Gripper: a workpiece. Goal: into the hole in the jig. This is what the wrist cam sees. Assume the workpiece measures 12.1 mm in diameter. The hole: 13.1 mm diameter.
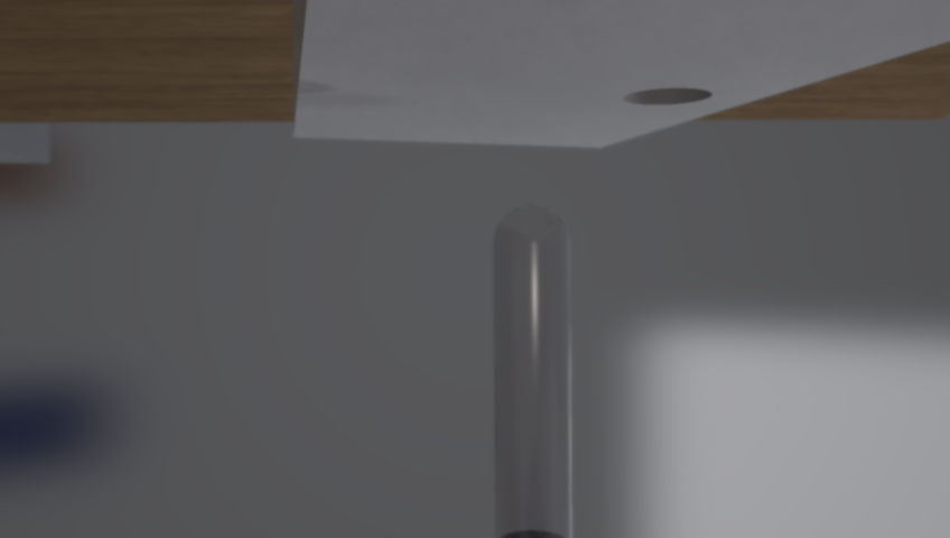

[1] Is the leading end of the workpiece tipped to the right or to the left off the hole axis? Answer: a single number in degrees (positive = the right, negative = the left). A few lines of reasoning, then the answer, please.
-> Leading end at (530, 205)
30 mm back along its center line: (532, 396)
If it were straight, that would be at (530, 396)
The difference has a component of 1.8 px to the right
At about 6.32 px/mm, that's 1.8 / 6.32 = 0.3 mm
Its tail end leans asin(0.3 / 30) = 1° that way, so its leading end points to the left
Answer: -1
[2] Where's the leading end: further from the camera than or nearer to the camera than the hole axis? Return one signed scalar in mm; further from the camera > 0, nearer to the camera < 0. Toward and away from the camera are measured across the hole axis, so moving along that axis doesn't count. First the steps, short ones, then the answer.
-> Leading end at (530, 205), hole at (666, 97)
Gap along the axis ≈ 16.2 mm
Pushed straight in, it lands at (531, 101)
Its miss has a component of 0.8 px further from the camera
Scale that way ≈ 1.23 px/mm
Offset = 0.8 / 1.23 = 0.7 mm
Answer: 0.7
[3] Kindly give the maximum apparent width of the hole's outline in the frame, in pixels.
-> 89 px
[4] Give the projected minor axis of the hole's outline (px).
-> 16 px
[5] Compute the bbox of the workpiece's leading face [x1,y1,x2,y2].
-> [523, 205, 538, 206]
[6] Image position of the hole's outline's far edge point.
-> (663, 104)
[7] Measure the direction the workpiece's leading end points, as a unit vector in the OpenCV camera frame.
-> [-0.01, -1.00, -0.03]
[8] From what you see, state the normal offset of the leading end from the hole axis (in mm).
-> 20.6 mm
